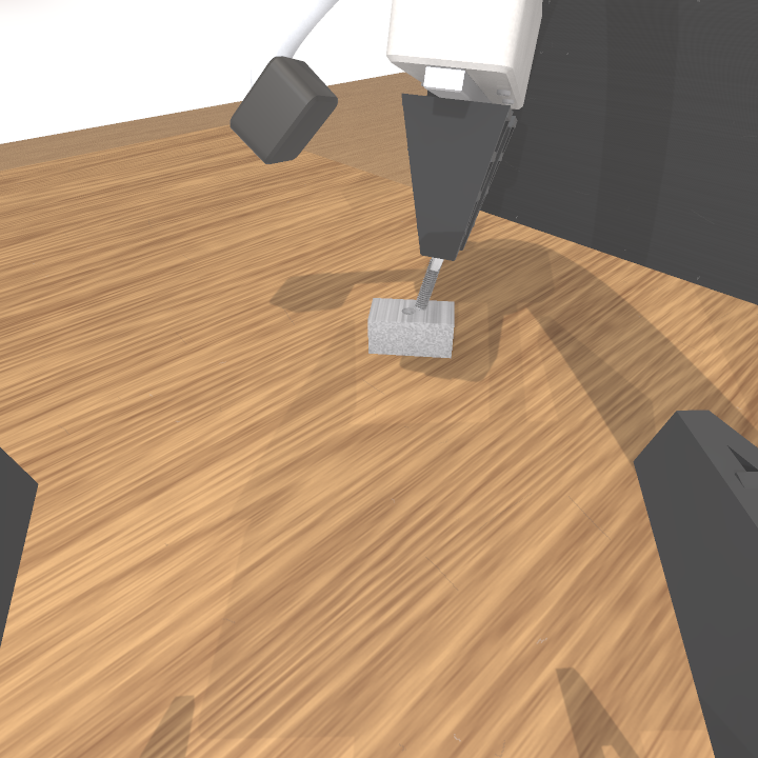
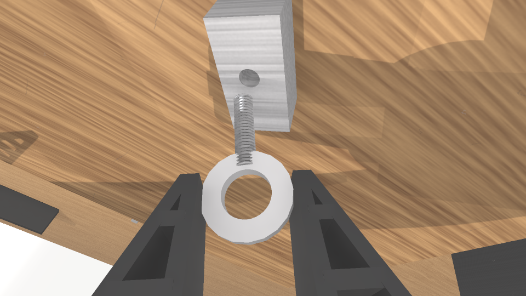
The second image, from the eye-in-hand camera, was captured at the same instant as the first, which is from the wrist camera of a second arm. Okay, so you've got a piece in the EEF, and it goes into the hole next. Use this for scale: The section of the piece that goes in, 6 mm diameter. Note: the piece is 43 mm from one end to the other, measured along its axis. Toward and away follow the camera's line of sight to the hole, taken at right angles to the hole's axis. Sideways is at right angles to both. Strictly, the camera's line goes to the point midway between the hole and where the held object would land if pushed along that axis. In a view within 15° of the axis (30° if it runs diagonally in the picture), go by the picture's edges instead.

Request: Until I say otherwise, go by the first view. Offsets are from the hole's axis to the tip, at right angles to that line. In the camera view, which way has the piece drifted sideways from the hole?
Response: To the right
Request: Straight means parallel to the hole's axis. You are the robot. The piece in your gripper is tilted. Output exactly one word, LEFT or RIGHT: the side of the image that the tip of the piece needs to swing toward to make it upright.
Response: RIGHT
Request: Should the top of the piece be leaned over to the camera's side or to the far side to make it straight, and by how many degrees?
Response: To the camera's side, 13.4 degrees.
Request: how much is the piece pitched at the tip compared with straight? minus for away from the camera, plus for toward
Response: +13.4°
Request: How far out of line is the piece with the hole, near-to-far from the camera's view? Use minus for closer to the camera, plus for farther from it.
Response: -2.3 mm
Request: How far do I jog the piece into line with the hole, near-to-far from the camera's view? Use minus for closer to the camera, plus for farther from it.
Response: +2.3 mm
